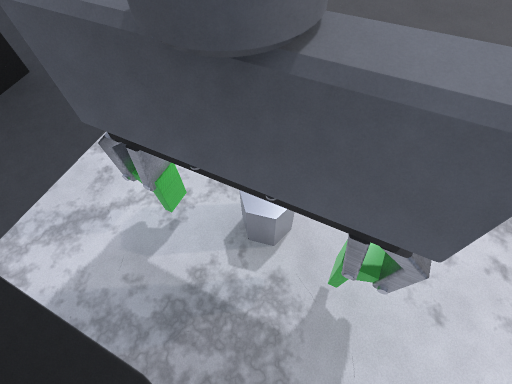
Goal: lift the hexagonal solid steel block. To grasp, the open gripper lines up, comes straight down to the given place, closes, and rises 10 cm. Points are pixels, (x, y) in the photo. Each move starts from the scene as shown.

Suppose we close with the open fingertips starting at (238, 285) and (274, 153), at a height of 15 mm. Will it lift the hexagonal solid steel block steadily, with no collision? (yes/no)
yes

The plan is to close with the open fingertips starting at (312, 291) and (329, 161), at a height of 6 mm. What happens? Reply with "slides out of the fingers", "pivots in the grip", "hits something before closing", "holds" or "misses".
misses

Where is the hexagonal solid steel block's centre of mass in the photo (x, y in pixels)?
(266, 209)
